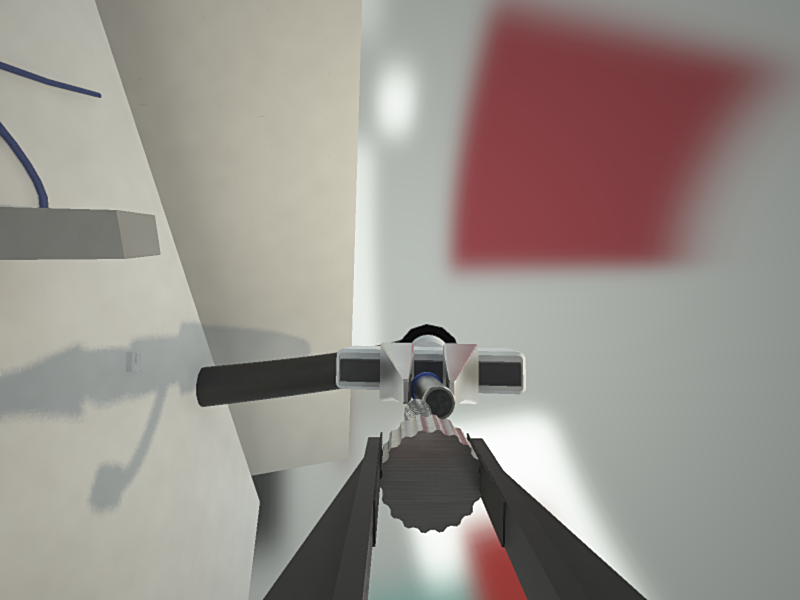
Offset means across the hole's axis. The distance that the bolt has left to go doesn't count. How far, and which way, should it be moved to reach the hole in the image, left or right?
10.9 mm right
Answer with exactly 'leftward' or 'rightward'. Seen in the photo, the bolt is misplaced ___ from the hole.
leftward
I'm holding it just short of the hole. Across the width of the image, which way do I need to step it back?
To the right.
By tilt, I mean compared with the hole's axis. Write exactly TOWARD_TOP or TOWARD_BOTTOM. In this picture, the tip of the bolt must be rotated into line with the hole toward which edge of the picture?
TOWARD_BOTTOM
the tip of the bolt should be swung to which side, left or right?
left
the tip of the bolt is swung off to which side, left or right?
right
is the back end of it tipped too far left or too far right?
left
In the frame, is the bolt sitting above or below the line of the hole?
Below
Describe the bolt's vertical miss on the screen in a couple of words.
Too far down
